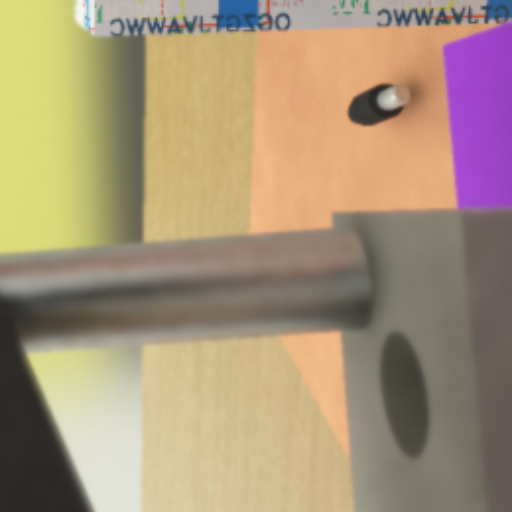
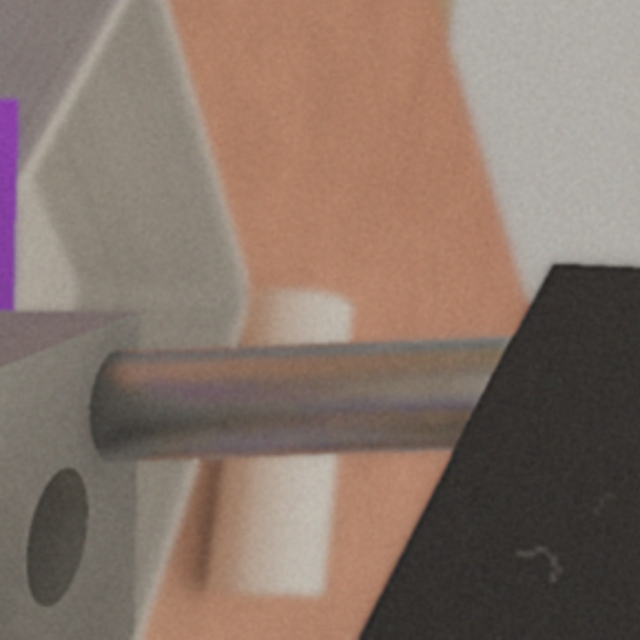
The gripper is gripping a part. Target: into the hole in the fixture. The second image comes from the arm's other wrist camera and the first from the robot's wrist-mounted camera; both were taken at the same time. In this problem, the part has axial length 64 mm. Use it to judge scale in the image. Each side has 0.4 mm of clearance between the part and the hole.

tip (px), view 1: (355, 277)
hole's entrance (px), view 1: (403, 393)
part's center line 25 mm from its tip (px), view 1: (67, 299)
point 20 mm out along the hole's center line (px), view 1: (149, 399)
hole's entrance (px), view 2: (58, 536)
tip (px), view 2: (117, 405)
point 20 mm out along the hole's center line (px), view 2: (332, 539)
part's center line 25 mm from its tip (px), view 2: (425, 394)
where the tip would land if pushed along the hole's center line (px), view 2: (110, 405)
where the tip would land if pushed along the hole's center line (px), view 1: (361, 277)
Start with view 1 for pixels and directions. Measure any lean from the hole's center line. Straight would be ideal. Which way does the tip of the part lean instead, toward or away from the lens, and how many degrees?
Toward the lens, 4°
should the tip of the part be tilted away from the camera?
yes
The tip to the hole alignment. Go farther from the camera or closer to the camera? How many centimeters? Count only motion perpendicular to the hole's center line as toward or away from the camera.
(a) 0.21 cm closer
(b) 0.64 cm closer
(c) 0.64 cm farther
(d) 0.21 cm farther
b
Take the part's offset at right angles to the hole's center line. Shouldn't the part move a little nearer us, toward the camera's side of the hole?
Yes
